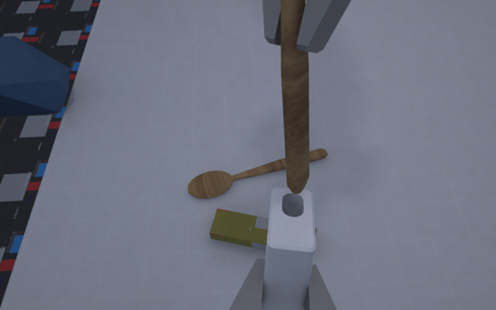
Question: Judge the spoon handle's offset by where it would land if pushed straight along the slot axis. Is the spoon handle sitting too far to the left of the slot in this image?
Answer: No

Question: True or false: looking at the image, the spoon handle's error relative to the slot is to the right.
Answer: True

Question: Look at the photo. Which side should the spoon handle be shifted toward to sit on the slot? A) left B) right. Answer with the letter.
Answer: A

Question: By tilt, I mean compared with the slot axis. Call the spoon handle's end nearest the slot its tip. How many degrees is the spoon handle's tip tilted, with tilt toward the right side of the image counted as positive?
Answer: 7.7°

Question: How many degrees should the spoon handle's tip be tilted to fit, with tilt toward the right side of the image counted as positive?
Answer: -7.7°

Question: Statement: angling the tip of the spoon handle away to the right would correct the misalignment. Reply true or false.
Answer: false

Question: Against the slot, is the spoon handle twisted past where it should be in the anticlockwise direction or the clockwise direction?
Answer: clockwise

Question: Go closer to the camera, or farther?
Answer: Closer.

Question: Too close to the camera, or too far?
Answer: Too far.
